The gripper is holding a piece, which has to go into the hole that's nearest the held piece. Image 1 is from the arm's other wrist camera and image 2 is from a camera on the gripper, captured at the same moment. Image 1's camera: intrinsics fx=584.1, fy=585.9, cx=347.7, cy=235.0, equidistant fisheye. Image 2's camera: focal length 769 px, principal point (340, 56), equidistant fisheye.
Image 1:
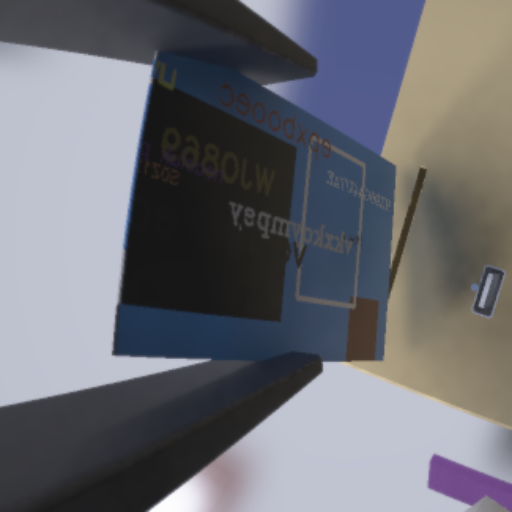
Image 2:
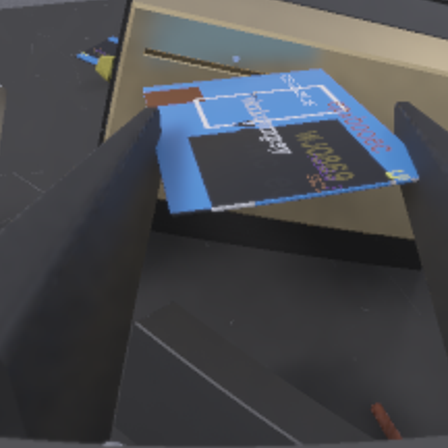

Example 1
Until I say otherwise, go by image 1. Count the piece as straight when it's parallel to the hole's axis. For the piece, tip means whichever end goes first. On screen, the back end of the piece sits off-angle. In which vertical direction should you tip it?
Down
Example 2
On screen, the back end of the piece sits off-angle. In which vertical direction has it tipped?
Up
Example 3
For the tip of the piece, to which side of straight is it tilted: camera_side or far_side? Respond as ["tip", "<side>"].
["tip", "camera_side"]
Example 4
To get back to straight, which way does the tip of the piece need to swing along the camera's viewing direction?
Away from the camera
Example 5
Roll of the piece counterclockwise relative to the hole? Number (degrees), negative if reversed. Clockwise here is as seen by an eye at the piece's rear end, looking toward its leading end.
16.7
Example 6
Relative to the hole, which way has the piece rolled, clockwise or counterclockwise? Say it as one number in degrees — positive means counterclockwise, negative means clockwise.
16.7
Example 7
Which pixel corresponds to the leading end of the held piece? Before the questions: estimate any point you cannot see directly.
(389, 261)
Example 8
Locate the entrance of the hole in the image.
(396, 261)
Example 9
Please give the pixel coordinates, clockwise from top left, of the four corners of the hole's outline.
(420, 169), (426, 171), (372, 350), (367, 348)
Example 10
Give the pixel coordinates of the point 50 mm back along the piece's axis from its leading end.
(274, 226)
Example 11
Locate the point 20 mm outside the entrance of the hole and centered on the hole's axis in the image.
(370, 259)
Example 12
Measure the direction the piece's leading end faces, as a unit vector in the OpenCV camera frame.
[0.52, 0.18, 0.83]
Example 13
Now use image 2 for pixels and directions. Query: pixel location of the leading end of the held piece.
(233, 79)
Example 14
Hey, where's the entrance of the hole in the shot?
(232, 70)
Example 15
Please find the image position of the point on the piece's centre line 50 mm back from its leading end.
(269, 135)
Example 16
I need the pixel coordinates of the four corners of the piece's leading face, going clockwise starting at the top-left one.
(147, 86), (316, 69), (316, 71), (147, 89)
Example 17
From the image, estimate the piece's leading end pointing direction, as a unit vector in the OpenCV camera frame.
[-0.30, -0.24, 0.92]
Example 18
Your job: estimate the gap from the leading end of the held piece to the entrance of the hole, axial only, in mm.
6 mm
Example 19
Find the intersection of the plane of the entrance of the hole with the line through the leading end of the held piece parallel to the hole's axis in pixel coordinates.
(232, 70)
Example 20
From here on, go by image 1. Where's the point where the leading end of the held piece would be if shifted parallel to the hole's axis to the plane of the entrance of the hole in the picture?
(397, 261)
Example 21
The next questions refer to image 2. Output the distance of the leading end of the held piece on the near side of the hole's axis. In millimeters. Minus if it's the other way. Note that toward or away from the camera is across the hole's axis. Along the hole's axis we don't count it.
0
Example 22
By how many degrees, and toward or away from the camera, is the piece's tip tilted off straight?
7.6 degrees, away from the camera.
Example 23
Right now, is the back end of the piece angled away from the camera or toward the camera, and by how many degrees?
Toward the camera, 7.6 degrees
